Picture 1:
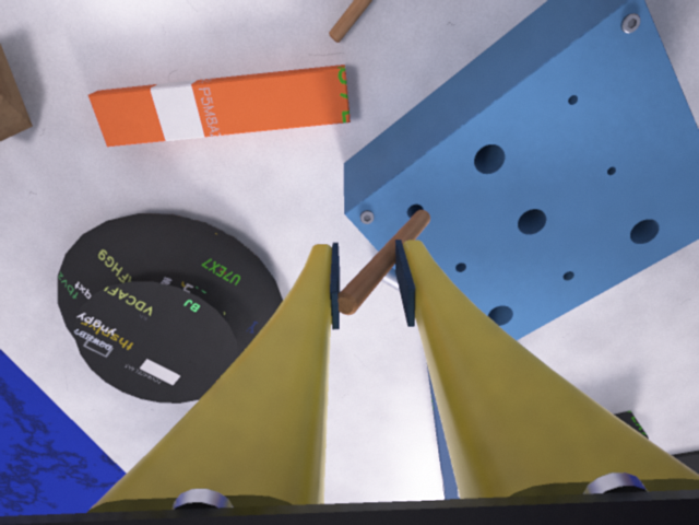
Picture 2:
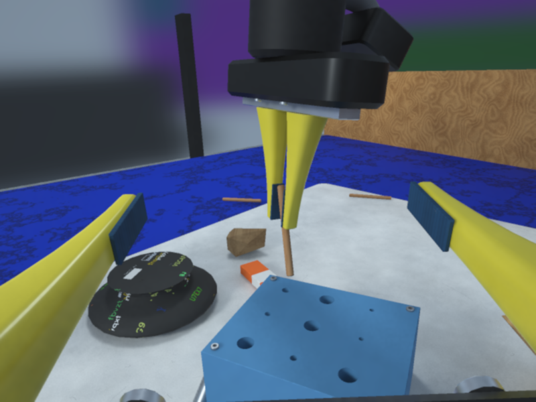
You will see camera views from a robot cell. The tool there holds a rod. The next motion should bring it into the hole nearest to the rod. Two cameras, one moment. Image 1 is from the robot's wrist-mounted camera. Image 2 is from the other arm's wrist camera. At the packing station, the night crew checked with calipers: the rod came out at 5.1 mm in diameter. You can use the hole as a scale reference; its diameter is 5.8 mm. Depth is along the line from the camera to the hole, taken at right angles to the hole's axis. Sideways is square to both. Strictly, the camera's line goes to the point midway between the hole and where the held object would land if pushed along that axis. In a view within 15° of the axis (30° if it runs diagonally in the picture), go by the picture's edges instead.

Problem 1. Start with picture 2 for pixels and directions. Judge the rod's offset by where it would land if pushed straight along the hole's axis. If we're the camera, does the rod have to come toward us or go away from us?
toward us

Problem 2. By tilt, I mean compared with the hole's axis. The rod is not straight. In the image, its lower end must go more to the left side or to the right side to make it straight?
left

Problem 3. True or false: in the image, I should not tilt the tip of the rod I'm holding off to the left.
False

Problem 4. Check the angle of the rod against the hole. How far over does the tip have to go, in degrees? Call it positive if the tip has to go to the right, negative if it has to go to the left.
-4.8°

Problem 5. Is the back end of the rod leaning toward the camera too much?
No

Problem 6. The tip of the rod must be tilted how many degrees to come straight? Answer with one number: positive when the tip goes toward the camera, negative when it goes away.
-24.5°

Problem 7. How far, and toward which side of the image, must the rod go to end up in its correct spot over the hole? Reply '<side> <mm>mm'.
left 3mm

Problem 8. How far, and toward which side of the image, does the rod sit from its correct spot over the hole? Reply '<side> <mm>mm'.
right 3mm

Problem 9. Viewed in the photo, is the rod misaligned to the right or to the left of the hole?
Right
